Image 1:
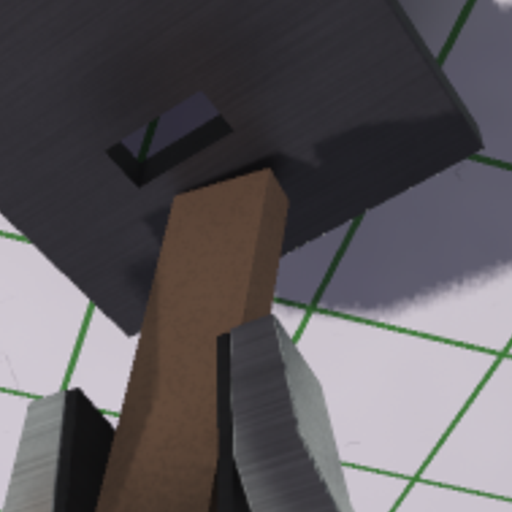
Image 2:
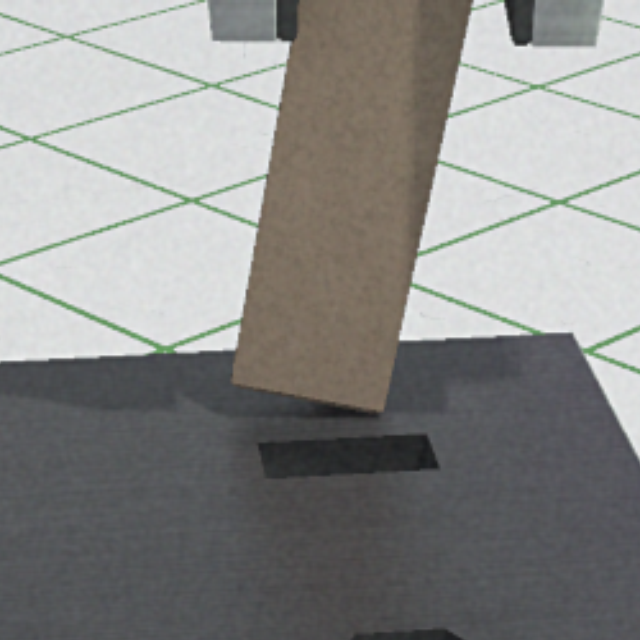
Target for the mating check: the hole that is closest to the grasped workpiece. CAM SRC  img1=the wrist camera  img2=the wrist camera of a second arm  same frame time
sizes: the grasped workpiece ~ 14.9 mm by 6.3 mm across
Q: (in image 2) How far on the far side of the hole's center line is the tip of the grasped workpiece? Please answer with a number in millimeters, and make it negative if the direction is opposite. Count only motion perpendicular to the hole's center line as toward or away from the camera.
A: 11.2
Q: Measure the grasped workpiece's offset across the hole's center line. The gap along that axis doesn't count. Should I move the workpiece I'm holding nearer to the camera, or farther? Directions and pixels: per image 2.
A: I should move it nearer.
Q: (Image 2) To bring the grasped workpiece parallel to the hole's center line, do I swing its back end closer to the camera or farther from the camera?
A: Closer
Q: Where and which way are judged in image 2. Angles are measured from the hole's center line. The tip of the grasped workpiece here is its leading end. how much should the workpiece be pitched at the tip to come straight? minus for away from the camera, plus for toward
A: -2°
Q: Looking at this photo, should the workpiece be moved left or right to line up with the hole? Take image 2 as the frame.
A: It should be moved right.
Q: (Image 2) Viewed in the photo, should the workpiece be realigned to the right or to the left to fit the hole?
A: Right
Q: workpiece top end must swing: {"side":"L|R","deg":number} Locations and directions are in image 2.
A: {"side":"L","deg":11}
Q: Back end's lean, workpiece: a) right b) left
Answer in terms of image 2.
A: a
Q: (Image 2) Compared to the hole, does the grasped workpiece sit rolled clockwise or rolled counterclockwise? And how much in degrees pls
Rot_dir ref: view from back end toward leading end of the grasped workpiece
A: Clockwise, 8 degrees
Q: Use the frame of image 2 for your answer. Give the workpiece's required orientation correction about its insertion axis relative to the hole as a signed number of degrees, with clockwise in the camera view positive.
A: -8°
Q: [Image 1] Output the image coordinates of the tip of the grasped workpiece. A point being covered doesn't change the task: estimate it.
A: (231, 195)
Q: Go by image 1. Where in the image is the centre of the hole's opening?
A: (168, 141)
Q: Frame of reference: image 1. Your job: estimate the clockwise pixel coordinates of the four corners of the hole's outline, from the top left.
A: (104, 151), (201, 90), (234, 130), (138, 188)
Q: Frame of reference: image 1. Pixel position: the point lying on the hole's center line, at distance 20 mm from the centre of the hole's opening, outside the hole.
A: (165, 232)
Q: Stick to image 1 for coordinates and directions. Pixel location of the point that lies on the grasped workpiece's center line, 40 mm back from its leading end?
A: (184, 425)
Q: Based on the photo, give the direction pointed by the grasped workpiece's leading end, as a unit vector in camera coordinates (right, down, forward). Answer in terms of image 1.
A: [0.18, -0.77, 0.61]
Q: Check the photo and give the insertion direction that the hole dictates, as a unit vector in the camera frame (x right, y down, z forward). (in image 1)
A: [0.03, -0.70, 0.72]
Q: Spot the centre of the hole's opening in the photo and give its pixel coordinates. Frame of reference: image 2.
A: (347, 455)
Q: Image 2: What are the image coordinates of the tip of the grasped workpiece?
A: (306, 390)
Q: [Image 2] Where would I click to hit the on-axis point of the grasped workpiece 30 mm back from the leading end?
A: (368, 80)
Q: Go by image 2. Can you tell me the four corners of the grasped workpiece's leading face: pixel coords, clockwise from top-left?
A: (239, 368), (374, 393), (375, 413), (237, 387)
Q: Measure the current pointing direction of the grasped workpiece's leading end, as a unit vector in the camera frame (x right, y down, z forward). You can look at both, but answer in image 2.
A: [-0.19, 0.80, 0.57]
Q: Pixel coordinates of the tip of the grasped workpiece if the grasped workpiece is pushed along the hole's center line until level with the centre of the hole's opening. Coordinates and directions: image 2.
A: (307, 405)
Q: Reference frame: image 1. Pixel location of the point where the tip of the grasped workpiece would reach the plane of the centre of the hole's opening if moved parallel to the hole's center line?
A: (231, 188)
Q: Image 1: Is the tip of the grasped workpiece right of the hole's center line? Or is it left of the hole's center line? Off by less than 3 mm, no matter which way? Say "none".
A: Right
